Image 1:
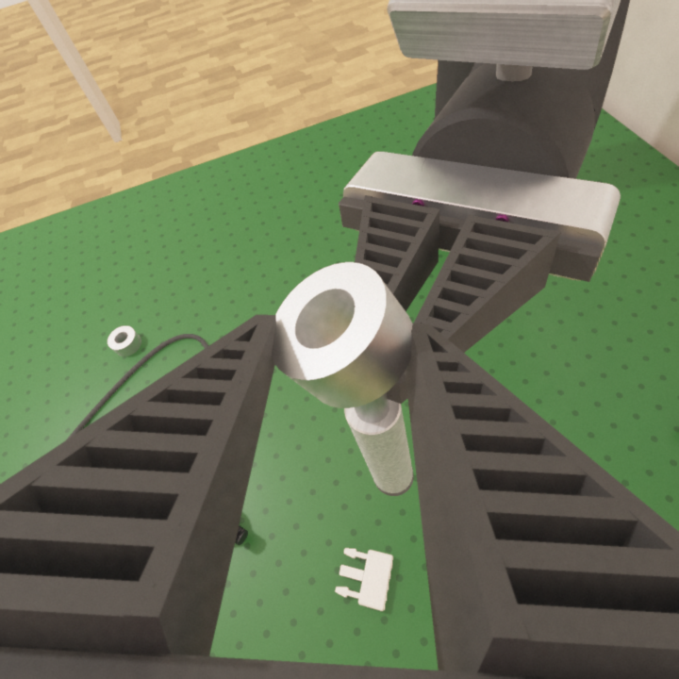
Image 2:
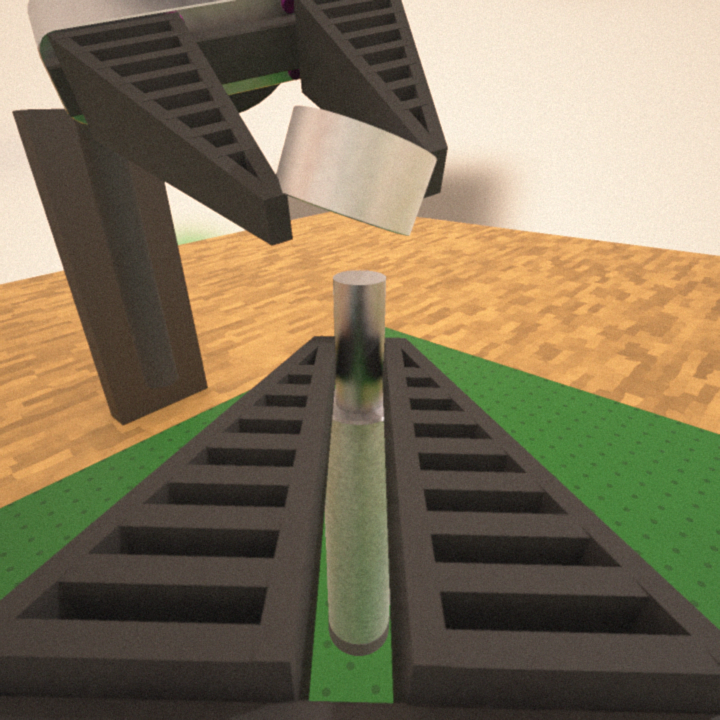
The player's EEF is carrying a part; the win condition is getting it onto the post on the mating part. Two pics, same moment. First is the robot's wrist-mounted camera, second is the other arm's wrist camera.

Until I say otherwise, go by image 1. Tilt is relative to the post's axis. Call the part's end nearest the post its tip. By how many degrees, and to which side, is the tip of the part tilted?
19° to the right
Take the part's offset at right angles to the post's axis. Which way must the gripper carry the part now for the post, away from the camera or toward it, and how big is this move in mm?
Away from the camera, 5.2 mm.
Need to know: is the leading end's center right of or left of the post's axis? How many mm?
Right, 0.7 mm
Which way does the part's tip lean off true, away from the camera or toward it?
Toward
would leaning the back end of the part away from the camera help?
no
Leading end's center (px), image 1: [357, 351]
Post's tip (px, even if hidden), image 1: [358, 361]
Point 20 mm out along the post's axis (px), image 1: [346, 322]
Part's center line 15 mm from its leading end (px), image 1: [327, 320]
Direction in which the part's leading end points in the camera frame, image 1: [0.50, 0.49, 0.71]
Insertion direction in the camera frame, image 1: [0.19, 0.52, 0.83]
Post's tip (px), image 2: [359, 277]
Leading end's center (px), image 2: [342, 212]
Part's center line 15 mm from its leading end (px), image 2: [363, 142]
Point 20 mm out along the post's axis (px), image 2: [359, 183]
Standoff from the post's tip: 13.5 mm
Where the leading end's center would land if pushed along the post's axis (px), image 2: [342, 273]
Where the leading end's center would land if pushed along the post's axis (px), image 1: [365, 375]
